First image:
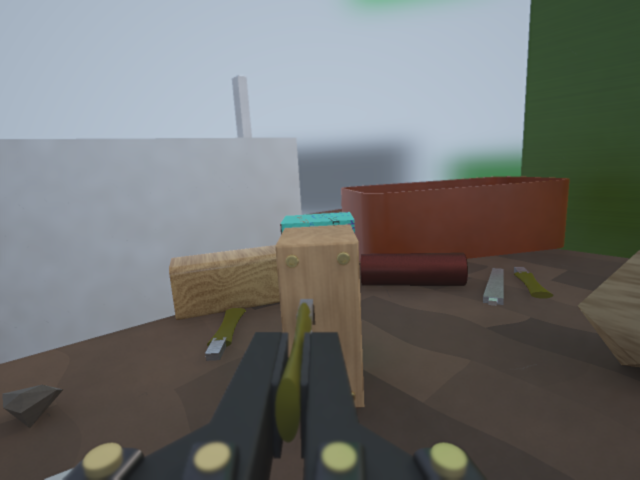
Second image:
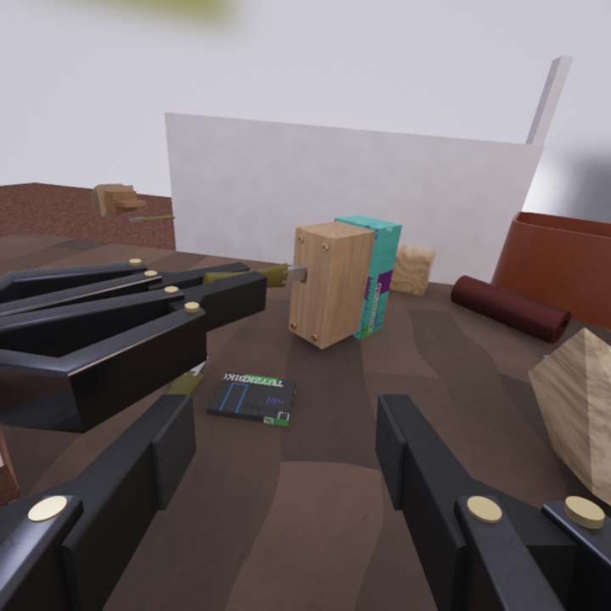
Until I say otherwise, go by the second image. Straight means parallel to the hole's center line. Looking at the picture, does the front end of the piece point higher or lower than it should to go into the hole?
lower
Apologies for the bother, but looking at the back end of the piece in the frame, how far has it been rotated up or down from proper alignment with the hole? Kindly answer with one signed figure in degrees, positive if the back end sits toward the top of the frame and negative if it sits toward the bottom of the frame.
+3.8°
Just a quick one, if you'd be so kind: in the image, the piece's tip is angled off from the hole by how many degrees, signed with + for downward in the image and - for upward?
+3.8°
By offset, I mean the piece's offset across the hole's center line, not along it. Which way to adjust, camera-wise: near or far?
Far.
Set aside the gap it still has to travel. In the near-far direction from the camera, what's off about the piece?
It's too near the camera.
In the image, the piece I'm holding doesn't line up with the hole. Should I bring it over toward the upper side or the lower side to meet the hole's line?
lower
